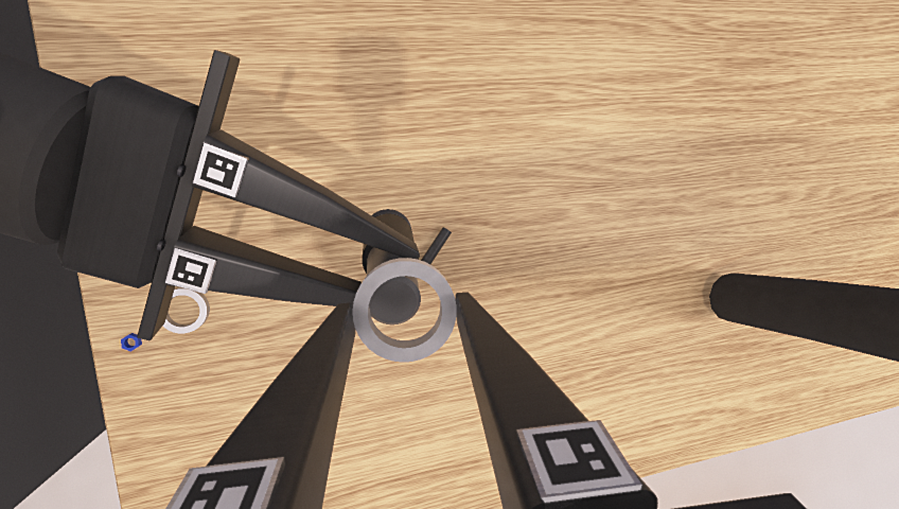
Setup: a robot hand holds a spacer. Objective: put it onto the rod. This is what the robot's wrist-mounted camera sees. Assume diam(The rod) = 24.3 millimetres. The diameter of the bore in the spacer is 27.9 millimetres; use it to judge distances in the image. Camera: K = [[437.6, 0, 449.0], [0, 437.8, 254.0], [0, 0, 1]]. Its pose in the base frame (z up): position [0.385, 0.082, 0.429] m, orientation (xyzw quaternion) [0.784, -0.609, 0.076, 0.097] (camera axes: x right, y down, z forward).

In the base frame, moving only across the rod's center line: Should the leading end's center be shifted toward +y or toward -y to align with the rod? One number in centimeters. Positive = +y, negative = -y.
0.2
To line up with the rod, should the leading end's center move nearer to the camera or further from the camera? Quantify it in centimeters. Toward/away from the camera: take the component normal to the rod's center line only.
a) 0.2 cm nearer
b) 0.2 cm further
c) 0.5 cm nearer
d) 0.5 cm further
d
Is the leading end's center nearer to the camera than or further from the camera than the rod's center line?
nearer
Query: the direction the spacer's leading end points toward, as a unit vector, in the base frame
[0.10, -0.11, -0.99]
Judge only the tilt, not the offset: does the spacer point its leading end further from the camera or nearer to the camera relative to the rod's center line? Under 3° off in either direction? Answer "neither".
further
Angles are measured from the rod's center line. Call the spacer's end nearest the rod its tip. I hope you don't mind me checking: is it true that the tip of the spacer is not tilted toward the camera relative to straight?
Yes
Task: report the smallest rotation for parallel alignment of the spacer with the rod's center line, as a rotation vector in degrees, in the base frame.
[6, -12, 2]
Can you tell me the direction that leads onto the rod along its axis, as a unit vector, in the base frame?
[0.30, 0.00, -0.95]
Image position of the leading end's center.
(405, 306)
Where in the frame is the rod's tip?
(393, 302)
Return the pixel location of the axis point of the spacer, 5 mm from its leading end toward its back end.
(405, 309)
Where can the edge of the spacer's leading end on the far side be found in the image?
(409, 353)
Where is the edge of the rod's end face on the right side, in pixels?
(416, 299)
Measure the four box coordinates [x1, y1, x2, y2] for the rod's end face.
[369, 281, 416, 323]
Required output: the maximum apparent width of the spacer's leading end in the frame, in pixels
99 px
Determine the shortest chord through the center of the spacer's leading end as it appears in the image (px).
95 px
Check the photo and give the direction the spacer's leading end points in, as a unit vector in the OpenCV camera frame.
[-0.10, -0.13, 0.99]
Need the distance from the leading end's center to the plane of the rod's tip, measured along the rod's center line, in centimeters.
1.5 cm
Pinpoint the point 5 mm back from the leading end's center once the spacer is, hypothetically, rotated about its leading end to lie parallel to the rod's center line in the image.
(405, 312)
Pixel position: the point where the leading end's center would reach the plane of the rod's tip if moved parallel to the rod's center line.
(403, 290)
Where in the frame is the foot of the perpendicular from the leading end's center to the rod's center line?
(394, 319)
